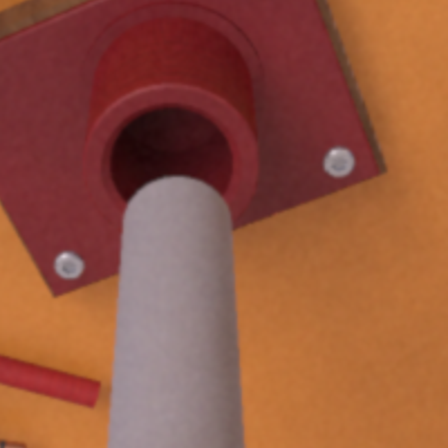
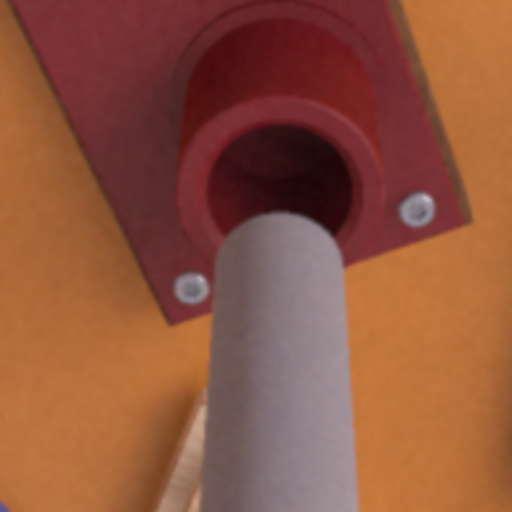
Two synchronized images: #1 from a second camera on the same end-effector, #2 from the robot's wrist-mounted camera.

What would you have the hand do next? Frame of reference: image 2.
It's lined up and straight, so push it straight in.
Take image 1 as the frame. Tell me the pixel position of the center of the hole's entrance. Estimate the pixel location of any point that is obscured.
(171, 169)
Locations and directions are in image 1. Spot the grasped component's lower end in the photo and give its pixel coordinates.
(177, 226)
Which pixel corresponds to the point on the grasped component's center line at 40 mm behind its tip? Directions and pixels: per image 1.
(176, 403)
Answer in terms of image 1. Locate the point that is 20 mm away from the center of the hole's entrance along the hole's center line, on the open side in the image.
(170, 238)
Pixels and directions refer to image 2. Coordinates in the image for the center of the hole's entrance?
(279, 198)
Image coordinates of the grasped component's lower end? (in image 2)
(279, 271)
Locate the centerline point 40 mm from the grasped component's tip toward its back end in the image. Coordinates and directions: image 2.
(278, 480)
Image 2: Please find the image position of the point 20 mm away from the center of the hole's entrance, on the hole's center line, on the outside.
(279, 279)
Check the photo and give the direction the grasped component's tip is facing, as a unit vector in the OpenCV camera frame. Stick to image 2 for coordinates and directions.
[0.00, -0.62, 0.79]
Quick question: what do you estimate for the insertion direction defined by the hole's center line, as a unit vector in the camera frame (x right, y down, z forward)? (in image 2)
[0.00, -0.62, 0.79]
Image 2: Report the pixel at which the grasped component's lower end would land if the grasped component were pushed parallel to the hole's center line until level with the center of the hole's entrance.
(279, 205)
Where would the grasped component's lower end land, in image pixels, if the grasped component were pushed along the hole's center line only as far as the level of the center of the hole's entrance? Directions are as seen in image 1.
(177, 170)
